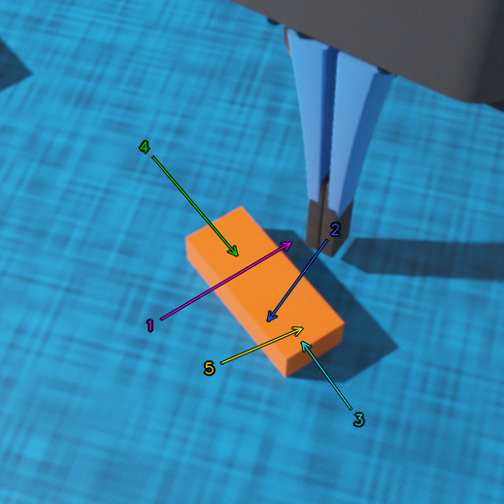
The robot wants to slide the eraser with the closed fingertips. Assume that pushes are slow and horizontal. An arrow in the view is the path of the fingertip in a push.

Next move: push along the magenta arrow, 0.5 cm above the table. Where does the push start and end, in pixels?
From (161, 319) to (290, 243)

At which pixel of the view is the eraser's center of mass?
(262, 289)

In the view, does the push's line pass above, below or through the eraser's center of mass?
Above it

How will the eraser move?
It slides, and turns clockwise by about 60° (seen from above).
